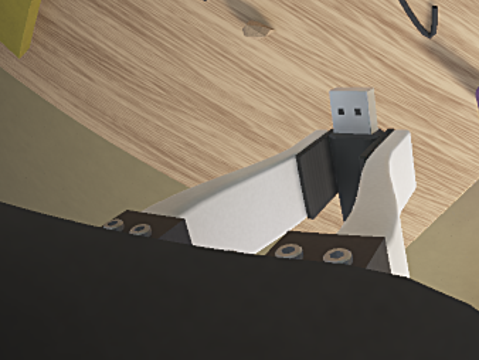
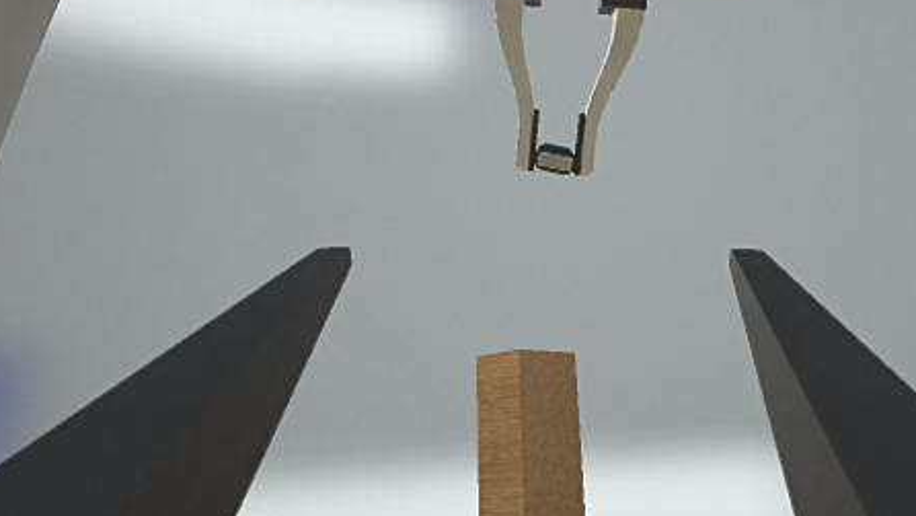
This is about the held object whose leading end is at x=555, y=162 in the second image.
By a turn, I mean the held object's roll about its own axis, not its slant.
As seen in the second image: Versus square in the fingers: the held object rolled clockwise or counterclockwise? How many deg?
clockwise, 7°

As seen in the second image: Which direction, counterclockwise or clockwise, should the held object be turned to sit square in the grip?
counterclockwise
